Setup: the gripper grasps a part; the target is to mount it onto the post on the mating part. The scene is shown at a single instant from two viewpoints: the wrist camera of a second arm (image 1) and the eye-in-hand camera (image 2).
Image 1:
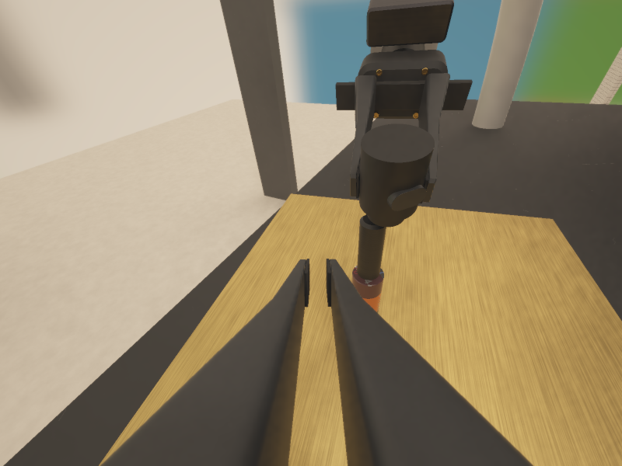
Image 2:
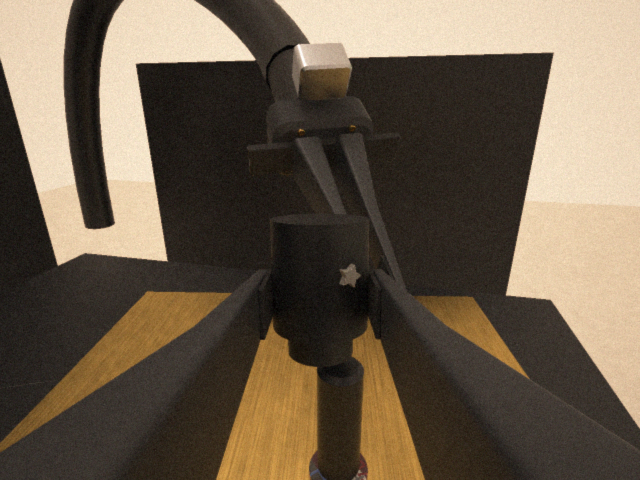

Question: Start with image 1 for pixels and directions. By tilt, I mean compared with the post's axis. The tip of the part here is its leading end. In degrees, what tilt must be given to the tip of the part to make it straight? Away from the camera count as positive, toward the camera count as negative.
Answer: -11°

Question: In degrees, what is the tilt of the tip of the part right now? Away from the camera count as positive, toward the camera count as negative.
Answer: +11°
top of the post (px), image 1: [373, 219]
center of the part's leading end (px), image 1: [386, 213]
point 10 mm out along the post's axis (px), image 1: [374, 205]
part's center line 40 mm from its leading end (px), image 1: [394, 156]
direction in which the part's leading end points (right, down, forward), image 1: [0.10, 0.62, 0.77]
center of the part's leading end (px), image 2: [320, 351]
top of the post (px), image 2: [340, 365]
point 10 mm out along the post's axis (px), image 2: [340, 342]
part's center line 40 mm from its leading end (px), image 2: [319, 242]
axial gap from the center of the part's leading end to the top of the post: 5.6 mm
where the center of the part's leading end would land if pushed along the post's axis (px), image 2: [320, 363]
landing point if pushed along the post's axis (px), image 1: [385, 220]
